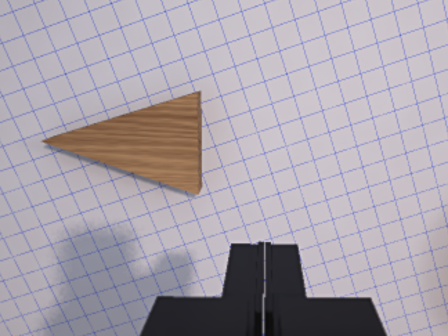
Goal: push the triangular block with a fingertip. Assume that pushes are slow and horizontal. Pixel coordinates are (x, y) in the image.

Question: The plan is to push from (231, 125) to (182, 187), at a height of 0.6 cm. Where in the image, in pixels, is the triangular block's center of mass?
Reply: (149, 141)

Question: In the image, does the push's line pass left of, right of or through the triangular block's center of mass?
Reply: Right of it

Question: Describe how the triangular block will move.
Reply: It slides, and turns clockwise by about 25° (seen from above).
